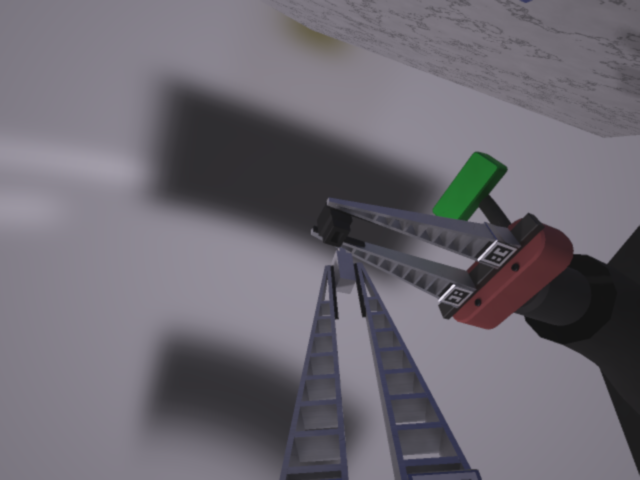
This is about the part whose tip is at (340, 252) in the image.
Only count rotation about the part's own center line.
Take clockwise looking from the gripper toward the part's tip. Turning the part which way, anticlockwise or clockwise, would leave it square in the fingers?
anticlockwise
